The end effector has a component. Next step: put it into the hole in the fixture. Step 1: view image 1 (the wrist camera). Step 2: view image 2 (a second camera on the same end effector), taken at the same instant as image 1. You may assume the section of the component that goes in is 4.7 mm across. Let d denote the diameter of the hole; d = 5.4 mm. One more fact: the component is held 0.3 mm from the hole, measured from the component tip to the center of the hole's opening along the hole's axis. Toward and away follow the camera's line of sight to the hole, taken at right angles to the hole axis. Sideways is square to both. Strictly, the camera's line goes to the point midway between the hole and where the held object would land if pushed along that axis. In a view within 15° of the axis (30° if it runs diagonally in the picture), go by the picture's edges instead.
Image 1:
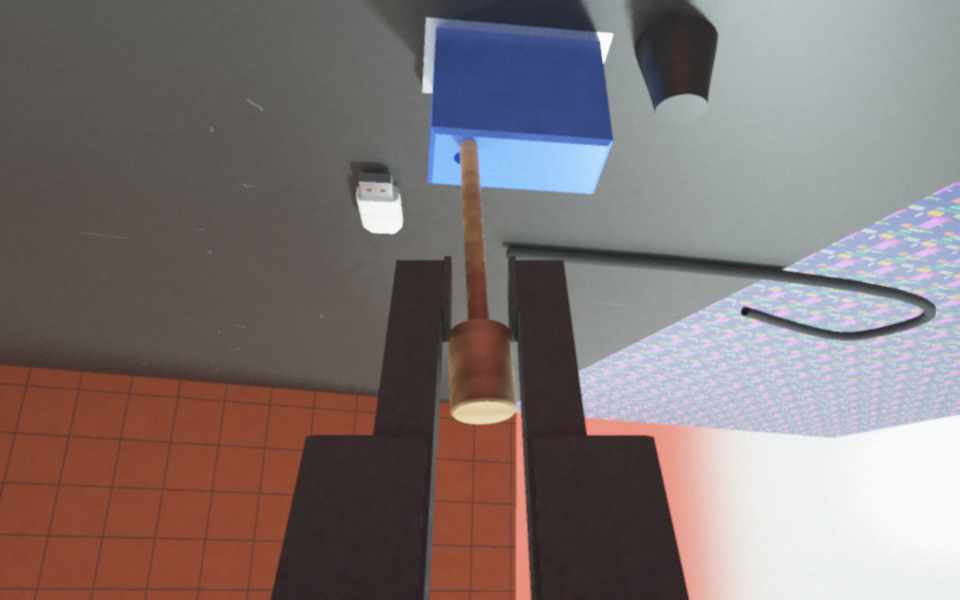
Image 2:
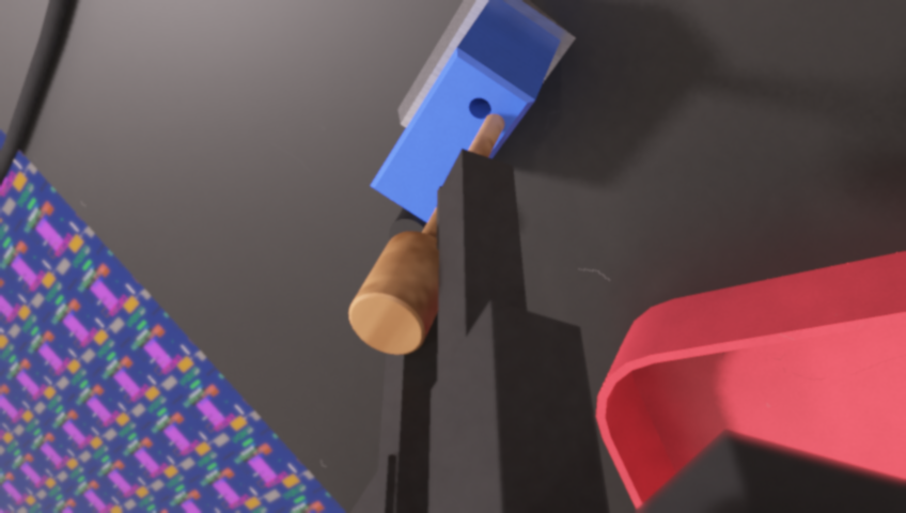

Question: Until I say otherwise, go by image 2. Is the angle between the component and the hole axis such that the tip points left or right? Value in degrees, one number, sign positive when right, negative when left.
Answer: +1
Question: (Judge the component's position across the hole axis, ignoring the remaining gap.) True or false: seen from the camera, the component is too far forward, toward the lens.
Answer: False
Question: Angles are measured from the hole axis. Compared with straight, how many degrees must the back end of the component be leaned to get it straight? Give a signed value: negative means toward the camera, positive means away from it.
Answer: -3°
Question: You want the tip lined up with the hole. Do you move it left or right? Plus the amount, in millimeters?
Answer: 4.6 mm left
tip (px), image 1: [468, 146]
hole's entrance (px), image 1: [464, 158]
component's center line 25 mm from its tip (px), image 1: [473, 226]
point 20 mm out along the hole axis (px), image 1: [463, 219]
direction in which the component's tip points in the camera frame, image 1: [-0.05, -0.87, 0.49]
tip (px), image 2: [494, 122]
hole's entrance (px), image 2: [479, 108]
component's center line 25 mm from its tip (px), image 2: [464, 179]
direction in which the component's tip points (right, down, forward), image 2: [0.30, -0.59, 0.75]
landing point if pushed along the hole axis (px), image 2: [495, 122]
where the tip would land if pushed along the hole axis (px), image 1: [468, 145]
